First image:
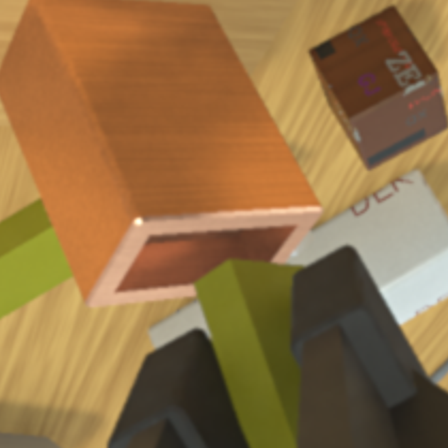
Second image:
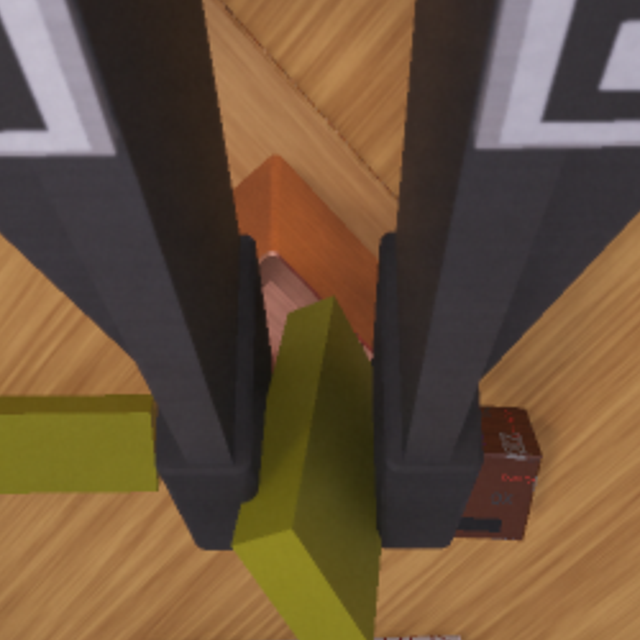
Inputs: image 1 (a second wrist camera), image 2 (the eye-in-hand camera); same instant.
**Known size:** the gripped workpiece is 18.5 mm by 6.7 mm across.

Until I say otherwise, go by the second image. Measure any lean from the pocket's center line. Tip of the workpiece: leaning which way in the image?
Right
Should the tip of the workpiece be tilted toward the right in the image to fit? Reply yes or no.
no
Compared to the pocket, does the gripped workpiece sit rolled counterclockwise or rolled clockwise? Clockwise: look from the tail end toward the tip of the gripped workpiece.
Clockwise
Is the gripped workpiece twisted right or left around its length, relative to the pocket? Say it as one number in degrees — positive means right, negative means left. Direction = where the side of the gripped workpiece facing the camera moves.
15
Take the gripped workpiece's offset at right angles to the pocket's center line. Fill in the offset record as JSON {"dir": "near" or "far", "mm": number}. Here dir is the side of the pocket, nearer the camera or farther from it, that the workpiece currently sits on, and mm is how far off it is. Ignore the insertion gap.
{"dir": "near", "mm": 5.9}
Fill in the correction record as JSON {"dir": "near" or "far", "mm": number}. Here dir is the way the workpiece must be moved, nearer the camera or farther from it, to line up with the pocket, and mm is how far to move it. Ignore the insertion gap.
{"dir": "far", "mm": 5.9}
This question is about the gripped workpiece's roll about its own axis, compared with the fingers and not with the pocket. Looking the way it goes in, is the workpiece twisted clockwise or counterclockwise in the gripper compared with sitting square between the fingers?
It's twisted counterclockwise in the gripper.
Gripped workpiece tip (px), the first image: (259, 274)
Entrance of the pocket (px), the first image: (208, 258)
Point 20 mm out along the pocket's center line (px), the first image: (267, 380)
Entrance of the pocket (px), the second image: (296, 366)
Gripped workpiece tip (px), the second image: (342, 359)
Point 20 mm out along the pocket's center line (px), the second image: (297, 443)
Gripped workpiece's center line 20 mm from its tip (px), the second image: (326, 456)
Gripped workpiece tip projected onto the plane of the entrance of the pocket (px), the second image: (339, 327)
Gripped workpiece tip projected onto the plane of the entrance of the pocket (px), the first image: (231, 219)
